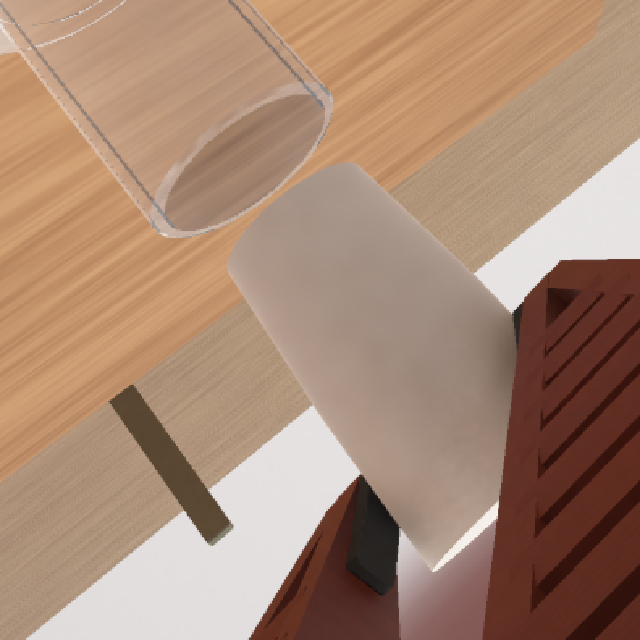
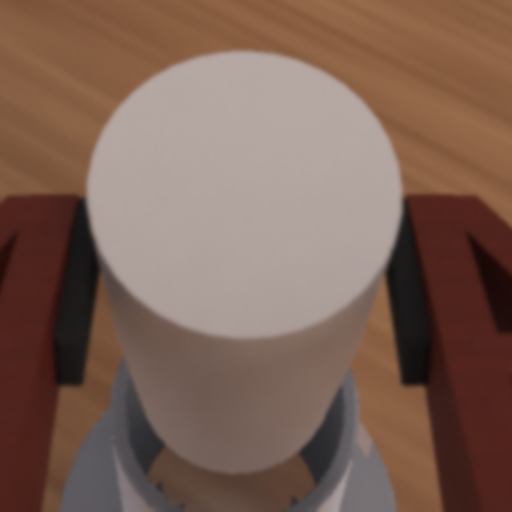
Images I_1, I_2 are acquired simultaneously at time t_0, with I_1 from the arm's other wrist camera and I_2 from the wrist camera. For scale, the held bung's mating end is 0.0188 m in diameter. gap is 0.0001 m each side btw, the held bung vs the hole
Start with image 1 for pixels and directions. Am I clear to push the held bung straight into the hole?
Yes. It's lined up and straight, so guide it straight in.
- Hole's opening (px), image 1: (248, 164)
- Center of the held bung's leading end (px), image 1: (297, 221)
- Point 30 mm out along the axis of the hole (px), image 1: (442, 398)
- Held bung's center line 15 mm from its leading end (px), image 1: (394, 338)
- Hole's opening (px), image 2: (234, 404)
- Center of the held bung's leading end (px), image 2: (235, 370)
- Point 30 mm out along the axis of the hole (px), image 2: (242, 253)
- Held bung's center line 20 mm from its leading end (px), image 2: (240, 266)
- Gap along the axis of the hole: 8.0 mm
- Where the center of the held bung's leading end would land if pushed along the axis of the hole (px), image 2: (233, 405)
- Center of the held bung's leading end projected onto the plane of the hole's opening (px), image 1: (248, 163)
